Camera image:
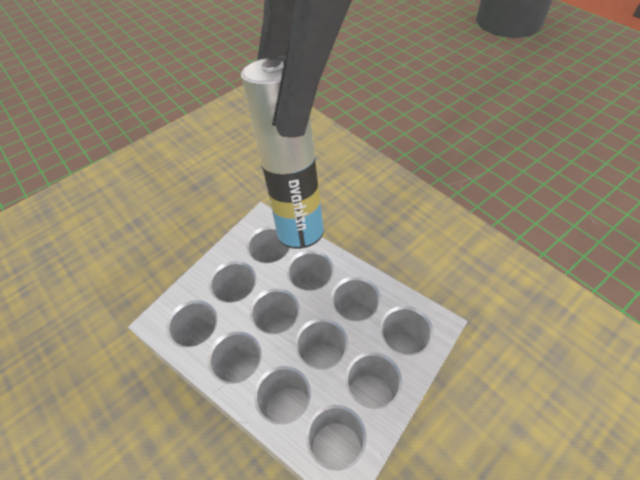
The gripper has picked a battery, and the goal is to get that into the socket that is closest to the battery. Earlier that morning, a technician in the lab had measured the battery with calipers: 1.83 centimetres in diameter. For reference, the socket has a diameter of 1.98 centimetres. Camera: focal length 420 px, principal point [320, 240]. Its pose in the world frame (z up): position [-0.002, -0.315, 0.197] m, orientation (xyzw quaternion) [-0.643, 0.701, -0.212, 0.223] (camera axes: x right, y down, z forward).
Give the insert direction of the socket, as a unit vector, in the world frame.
[0.00, 0.00, -1.00]
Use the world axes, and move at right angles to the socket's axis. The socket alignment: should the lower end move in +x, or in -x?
+x
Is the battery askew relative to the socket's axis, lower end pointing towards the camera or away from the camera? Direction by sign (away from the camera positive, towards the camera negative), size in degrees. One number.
-10
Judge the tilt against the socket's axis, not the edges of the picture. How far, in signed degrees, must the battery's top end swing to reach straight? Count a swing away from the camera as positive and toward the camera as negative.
-10°
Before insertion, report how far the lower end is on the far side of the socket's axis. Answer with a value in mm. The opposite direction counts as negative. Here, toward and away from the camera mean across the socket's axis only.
-2
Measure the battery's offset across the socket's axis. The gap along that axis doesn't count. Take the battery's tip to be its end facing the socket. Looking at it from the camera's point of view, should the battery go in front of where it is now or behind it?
behind
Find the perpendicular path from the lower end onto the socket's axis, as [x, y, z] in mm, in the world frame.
[1.9, -2.0, 0.0]
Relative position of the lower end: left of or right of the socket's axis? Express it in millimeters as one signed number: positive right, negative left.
-2
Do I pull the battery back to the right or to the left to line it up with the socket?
right
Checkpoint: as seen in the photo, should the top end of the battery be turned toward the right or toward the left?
right
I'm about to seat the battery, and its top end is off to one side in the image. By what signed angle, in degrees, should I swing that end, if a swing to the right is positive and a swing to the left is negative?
2°
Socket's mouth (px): [310, 270]
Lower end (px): [300, 233]
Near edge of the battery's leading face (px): [302, 249]
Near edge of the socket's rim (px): [312, 288]
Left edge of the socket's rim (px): [288, 272]
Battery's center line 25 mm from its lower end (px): [291, 181]
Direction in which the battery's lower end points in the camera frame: [0.09, 0.71, 0.69]
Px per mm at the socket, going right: 2.2
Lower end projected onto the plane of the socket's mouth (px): [306, 273]
